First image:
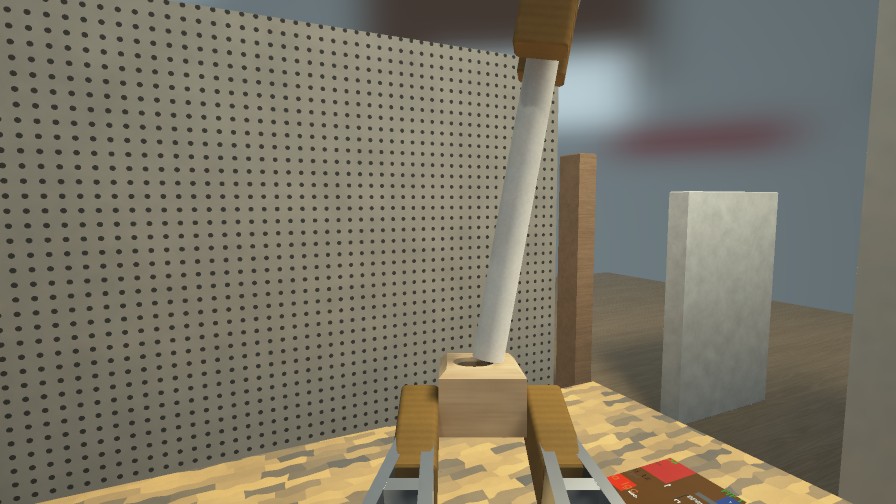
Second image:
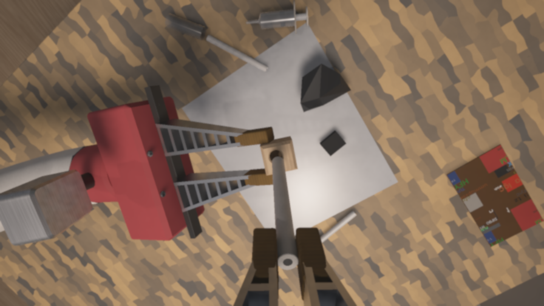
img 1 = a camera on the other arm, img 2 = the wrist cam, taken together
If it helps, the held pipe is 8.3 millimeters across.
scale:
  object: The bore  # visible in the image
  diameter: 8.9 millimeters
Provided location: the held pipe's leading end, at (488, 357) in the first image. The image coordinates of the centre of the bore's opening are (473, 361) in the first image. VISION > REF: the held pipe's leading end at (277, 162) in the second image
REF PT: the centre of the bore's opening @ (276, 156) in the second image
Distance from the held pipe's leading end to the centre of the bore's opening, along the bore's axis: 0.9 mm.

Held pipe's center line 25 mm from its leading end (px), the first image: (505, 263)
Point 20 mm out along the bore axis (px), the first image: (473, 284)
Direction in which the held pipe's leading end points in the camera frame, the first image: [-0.18, 0.98, 0.03]
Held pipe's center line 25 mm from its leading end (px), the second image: (279, 180)
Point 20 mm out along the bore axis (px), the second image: (277, 164)
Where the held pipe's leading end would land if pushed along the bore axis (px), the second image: (277, 161)
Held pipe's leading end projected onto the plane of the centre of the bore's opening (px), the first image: (488, 361)

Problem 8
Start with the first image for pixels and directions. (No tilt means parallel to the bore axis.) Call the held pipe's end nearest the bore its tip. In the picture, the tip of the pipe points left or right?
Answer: left

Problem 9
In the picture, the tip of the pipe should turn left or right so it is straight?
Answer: right

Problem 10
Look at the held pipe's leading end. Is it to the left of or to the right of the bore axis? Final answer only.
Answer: Right

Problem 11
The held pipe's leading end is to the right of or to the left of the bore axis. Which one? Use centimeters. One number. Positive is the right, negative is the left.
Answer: 0.4

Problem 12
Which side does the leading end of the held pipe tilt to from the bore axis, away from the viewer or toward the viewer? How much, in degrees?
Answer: 1° away

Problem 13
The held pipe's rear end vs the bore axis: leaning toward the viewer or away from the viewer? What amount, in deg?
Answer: 1° toward

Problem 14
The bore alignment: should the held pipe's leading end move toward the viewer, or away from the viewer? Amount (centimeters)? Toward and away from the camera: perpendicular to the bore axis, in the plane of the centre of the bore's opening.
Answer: 0.1 cm toward

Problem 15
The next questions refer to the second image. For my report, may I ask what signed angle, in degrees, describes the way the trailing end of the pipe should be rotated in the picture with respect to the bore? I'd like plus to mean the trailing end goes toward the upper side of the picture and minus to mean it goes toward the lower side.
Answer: +10°

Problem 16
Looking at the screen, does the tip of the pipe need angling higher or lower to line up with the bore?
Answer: Lower
